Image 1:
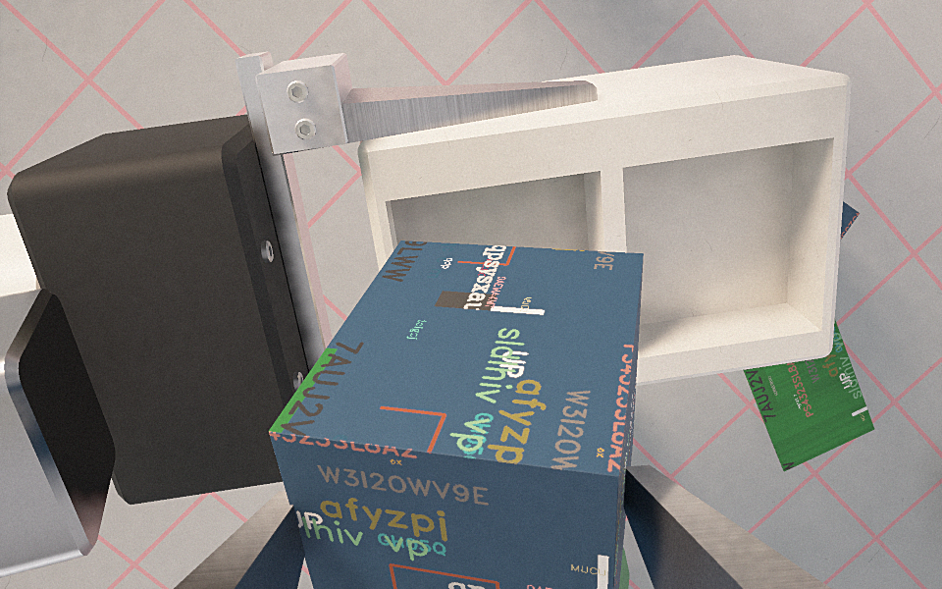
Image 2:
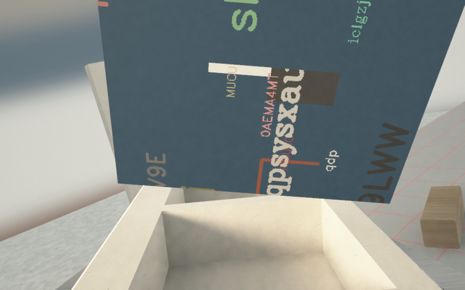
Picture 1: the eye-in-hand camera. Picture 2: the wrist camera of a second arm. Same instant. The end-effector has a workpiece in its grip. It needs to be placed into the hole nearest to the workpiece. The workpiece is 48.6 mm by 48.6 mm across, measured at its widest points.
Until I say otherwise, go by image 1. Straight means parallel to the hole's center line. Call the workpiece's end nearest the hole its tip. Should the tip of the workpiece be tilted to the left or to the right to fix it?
The tip should be tilted to the left.

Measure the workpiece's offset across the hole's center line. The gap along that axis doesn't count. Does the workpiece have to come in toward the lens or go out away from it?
in

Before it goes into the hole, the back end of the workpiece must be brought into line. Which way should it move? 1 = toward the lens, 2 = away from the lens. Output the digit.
1

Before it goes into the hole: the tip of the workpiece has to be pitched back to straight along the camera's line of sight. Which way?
Away from the lens

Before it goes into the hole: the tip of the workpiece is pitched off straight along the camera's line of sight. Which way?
Toward the lens

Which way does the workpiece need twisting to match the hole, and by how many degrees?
Counterclockwise, 4°

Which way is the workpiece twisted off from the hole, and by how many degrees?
Clockwise, 4°

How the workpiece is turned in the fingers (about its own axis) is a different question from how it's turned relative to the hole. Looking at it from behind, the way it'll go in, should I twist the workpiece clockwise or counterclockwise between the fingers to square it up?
clockwise

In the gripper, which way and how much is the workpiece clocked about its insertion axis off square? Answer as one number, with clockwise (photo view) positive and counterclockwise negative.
-2°
